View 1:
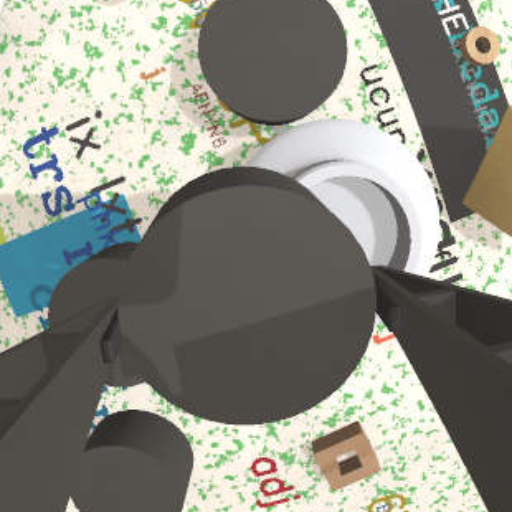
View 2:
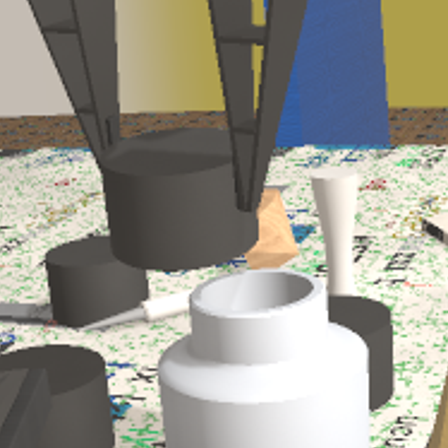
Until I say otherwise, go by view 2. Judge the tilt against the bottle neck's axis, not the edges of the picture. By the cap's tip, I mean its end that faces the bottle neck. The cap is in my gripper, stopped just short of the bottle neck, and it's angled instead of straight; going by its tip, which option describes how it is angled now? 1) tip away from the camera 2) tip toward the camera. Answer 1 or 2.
1

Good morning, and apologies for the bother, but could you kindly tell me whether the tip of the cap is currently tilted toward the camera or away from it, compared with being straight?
Away

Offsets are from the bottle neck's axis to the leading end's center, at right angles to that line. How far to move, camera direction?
16 mm toward the camera.

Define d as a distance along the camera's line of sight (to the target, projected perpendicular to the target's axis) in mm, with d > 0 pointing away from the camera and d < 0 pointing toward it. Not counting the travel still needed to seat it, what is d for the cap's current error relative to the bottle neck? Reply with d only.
16

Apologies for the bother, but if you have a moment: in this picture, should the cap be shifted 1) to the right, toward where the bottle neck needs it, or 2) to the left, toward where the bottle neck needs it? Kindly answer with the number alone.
1

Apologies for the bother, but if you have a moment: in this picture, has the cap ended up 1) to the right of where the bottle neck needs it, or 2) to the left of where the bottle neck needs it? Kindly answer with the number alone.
2

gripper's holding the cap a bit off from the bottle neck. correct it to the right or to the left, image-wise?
to the right
